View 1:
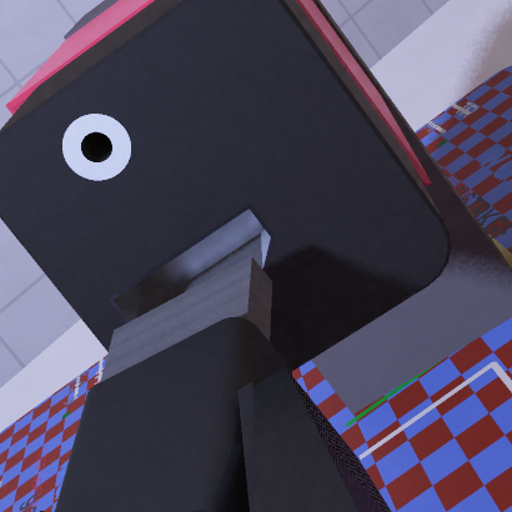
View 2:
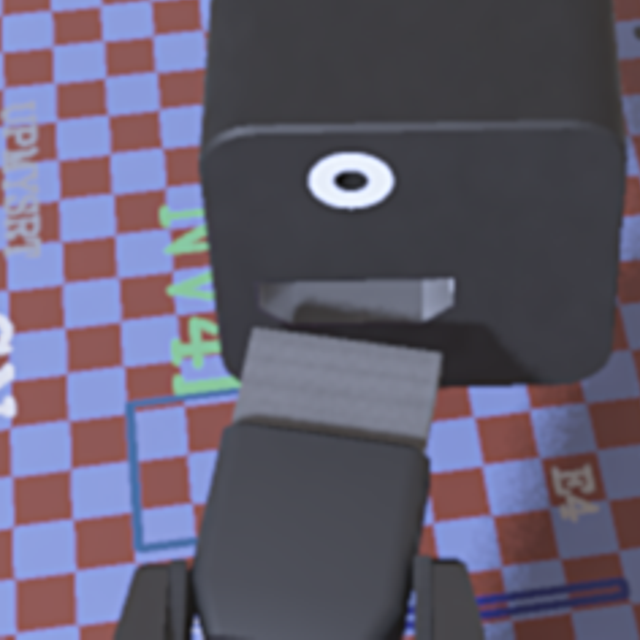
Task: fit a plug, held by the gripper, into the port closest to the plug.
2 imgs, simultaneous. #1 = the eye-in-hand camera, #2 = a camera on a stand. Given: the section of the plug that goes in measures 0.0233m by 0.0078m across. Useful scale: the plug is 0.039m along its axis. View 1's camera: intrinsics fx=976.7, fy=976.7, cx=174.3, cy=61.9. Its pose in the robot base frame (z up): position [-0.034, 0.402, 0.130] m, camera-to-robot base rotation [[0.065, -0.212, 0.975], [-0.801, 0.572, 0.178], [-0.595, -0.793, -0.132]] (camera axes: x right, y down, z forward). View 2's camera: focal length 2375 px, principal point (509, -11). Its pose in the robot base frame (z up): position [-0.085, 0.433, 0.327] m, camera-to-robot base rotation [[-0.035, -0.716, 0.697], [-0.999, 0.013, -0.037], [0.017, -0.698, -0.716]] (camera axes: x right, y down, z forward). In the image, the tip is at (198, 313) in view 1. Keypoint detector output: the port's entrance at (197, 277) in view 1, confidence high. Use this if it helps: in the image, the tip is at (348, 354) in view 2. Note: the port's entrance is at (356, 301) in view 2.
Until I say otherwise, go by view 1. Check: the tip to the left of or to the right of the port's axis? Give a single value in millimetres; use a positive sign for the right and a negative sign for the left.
0.5

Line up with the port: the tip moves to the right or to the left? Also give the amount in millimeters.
0.5 mm left

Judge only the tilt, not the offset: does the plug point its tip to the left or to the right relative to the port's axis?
right

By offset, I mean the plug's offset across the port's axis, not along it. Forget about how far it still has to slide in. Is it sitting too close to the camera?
No

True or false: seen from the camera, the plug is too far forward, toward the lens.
False

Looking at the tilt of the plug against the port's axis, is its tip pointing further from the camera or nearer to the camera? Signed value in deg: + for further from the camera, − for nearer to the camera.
-12.5

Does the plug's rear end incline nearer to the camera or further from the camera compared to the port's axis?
further

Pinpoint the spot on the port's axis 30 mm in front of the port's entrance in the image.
(187, 391)

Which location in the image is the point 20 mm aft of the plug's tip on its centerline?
(181, 422)

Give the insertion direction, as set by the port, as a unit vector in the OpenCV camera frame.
[0.06, -0.21, 0.98]

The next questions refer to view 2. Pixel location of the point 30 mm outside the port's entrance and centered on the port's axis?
(354, 509)

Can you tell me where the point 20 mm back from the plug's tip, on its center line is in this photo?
(318, 503)

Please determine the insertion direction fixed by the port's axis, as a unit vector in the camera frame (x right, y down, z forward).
[-0.04, -0.72, 0.70]

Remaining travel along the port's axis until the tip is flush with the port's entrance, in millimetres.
6.5 mm

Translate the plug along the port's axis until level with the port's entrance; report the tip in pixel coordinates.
(348, 311)

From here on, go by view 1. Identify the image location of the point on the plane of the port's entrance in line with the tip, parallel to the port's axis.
(200, 292)

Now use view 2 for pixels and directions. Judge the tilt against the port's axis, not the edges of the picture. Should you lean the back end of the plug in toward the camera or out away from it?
toward
